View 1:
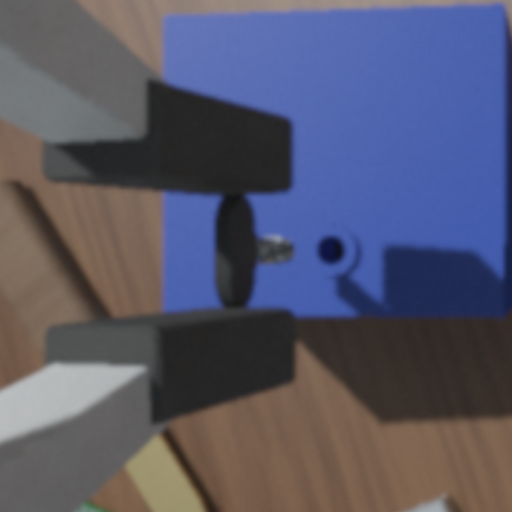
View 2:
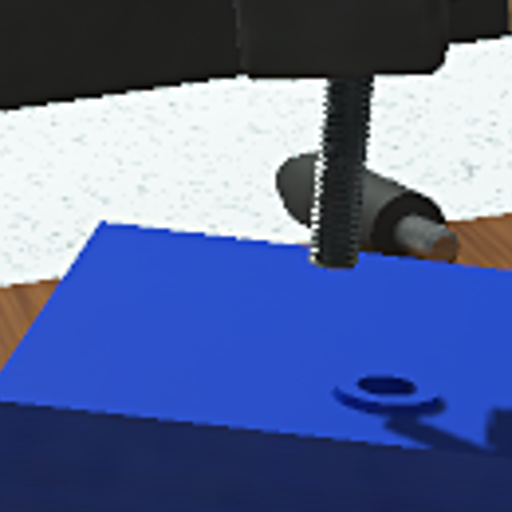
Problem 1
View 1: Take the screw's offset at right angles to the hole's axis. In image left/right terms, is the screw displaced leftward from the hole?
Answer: Yes
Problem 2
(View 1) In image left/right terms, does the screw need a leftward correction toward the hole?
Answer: No
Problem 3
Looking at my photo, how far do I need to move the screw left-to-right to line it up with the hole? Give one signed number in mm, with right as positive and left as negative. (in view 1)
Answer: +5.1 mm
